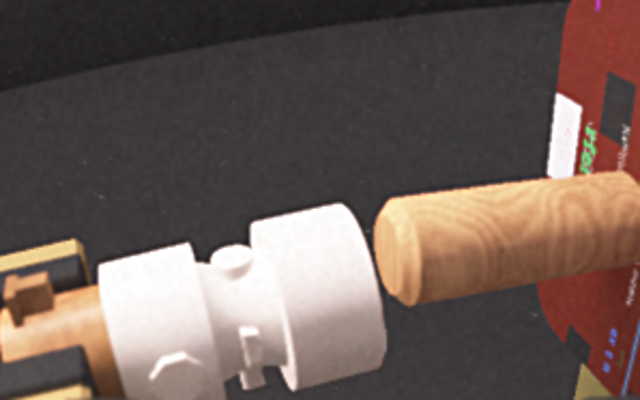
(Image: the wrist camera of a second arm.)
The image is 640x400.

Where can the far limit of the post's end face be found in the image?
[376, 257]
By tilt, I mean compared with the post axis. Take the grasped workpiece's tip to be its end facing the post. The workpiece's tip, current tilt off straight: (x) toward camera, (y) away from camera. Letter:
x
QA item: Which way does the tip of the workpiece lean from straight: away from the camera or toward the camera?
The tip leans 2° toward the camera.
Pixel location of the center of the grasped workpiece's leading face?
[357, 286]
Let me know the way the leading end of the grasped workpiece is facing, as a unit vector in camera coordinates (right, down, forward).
[0.94, -0.24, 0.24]
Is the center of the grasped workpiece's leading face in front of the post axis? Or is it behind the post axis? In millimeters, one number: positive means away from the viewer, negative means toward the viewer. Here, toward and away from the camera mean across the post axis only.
4.0
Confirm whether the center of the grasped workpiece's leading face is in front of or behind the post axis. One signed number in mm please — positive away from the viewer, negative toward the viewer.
4.0
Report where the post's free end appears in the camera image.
[388, 254]
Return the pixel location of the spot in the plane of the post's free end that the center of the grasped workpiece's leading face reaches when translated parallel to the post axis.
[384, 281]
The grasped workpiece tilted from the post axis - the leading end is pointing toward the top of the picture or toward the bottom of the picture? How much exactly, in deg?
up, 3 deg
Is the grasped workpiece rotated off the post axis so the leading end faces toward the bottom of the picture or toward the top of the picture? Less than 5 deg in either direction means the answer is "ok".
ok
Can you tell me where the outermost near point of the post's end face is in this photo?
[401, 251]
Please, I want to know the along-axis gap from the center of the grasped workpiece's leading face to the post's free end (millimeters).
4.4 mm
